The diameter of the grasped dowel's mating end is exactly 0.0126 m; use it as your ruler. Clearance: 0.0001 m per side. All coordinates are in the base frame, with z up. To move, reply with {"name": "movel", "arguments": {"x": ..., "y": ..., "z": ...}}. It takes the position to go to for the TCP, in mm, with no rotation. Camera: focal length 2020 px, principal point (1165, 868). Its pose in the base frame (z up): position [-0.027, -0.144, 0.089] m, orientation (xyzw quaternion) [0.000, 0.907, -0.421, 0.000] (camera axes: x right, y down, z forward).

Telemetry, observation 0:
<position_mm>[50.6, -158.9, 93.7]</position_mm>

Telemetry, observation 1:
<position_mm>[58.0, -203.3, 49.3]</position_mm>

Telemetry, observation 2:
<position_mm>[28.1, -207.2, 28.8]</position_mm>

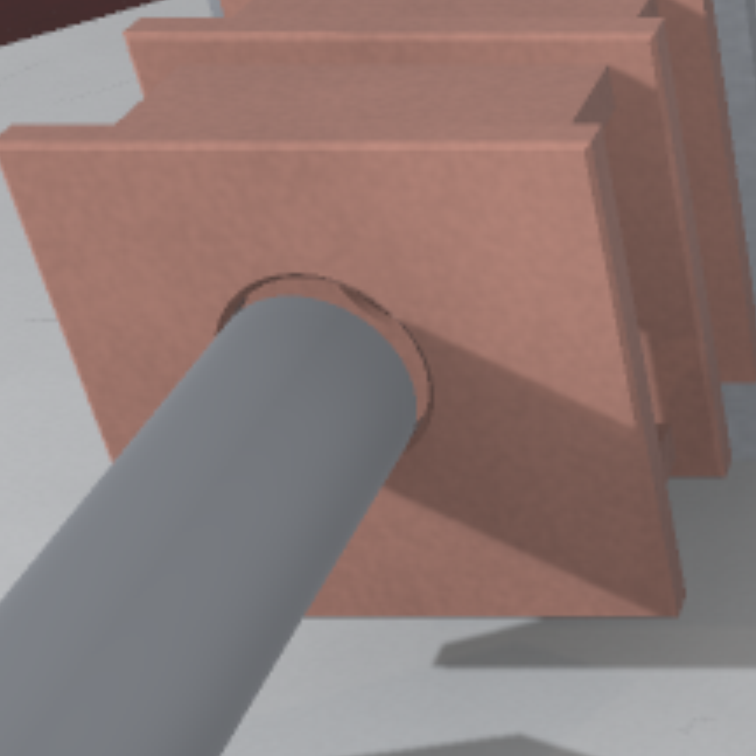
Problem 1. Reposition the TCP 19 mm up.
{"name": "movel", "arguments": {"x": 28.1, "y": -207.2, "z": 47.8}}

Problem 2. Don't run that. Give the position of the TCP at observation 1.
[58.0, -203.3, 49.3]

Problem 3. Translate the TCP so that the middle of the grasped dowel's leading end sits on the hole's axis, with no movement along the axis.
{"name": "movel", "arguments": {"x": 28.2, "y": -207.2, "z": 28.8}}
